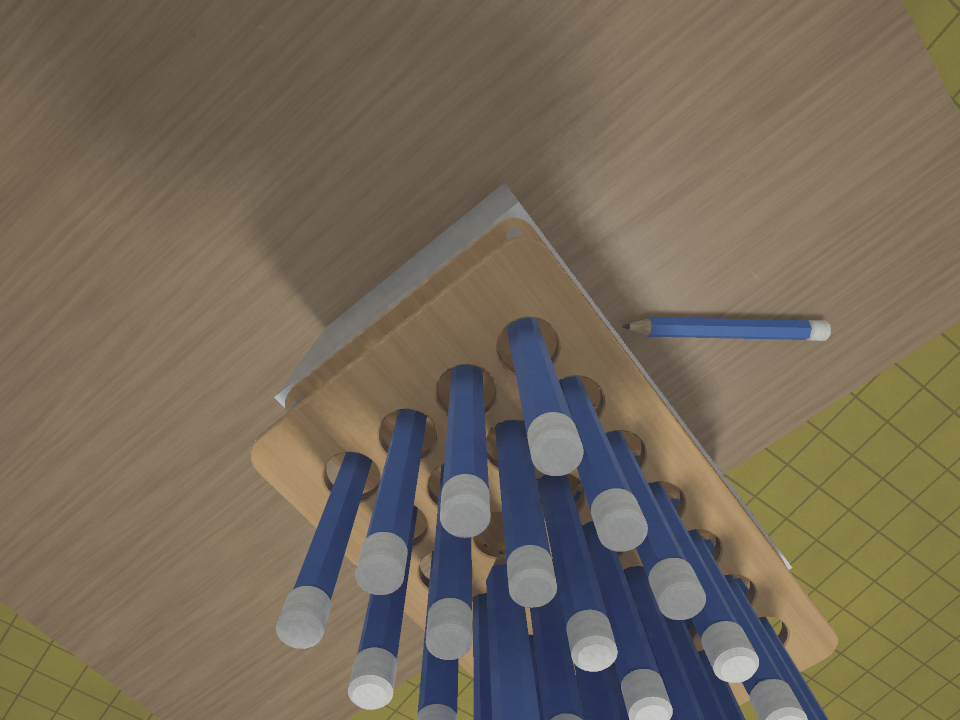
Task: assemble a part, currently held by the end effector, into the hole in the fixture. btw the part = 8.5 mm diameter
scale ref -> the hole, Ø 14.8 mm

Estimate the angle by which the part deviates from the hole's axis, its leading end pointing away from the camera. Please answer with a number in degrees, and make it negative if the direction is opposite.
4
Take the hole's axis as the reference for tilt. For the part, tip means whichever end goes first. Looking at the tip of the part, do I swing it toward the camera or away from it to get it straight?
Toward
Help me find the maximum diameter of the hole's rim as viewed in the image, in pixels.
55
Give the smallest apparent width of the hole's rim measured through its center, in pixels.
46
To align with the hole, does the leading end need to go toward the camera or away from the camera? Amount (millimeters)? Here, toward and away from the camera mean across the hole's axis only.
0 mm
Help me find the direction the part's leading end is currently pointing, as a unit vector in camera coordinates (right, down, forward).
[-0.02, -0.27, 0.96]
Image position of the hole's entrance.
x=499, y=535
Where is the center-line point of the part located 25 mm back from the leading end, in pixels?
x=506, y=616
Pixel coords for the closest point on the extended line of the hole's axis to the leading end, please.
x=501, y=551
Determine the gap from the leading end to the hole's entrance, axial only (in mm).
7
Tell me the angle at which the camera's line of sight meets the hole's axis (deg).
36
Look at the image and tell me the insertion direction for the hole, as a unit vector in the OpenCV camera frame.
[-0.02, -0.34, 0.94]
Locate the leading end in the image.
x=501, y=552
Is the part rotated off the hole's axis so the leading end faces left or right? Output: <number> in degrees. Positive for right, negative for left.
0
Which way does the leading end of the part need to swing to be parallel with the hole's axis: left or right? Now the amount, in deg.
0°
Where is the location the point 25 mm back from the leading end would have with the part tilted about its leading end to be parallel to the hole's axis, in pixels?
x=506, y=623
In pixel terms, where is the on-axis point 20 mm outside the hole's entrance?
x=503, y=586
